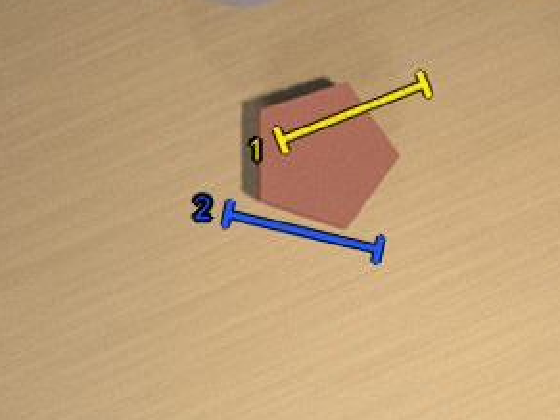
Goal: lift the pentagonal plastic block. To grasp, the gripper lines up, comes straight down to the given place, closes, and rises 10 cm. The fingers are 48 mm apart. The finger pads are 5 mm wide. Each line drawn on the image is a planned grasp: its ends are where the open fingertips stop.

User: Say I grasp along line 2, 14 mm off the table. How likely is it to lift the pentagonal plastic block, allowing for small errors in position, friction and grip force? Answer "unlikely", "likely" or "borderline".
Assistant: unlikely
